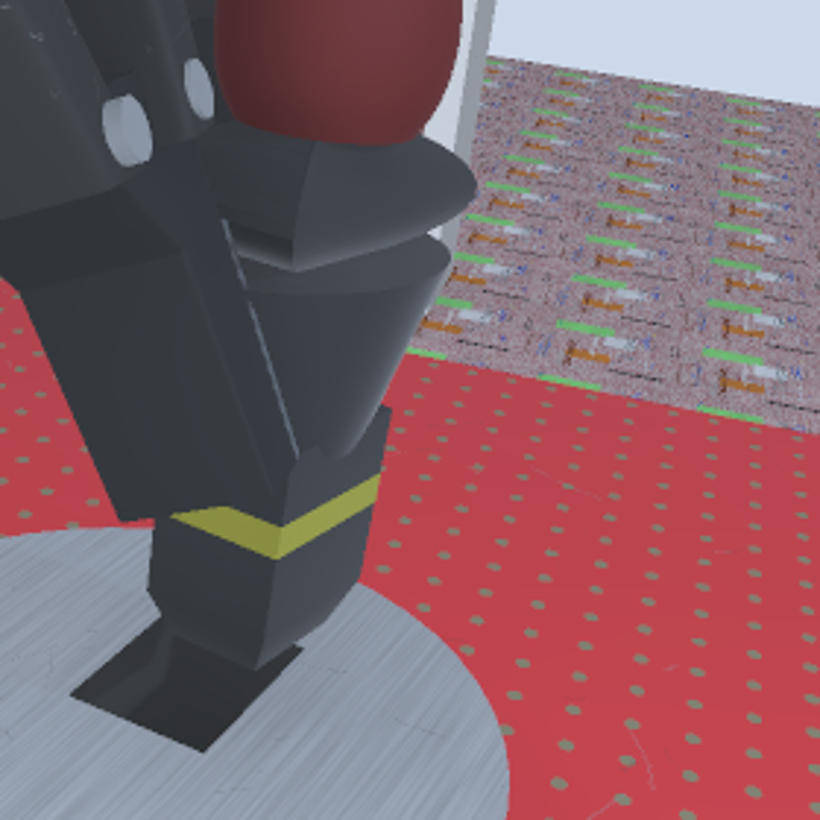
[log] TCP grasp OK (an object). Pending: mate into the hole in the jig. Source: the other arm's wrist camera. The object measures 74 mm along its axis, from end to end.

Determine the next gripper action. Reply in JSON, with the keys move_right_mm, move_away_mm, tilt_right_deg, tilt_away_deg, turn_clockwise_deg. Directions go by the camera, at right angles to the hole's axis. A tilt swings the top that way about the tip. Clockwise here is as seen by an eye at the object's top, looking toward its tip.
{"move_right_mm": -6.9, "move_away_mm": 1.1, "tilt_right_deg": -3, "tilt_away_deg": -6, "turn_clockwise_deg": -4}
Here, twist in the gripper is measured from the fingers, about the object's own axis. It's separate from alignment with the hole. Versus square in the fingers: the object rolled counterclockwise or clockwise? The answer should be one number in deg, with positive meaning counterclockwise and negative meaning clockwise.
-17
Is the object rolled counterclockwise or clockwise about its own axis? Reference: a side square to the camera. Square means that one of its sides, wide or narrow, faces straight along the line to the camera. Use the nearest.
Clockwise
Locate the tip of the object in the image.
(250, 628)
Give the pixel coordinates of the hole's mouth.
(190, 671)
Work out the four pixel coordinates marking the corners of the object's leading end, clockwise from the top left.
(172, 633), (246, 589), (324, 622), (254, 671)
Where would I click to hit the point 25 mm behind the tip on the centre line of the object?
(279, 432)
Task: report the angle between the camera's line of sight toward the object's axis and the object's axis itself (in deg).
61
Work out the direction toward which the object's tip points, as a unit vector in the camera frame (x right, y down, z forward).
[-0.14, 0.86, 0.50]
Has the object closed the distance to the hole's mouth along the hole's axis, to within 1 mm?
No
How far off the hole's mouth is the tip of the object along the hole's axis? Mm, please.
7.9 mm
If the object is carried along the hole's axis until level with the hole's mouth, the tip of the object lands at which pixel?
(245, 680)
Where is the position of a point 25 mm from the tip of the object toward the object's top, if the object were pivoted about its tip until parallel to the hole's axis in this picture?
(267, 440)
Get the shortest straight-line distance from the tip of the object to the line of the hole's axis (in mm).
7.0
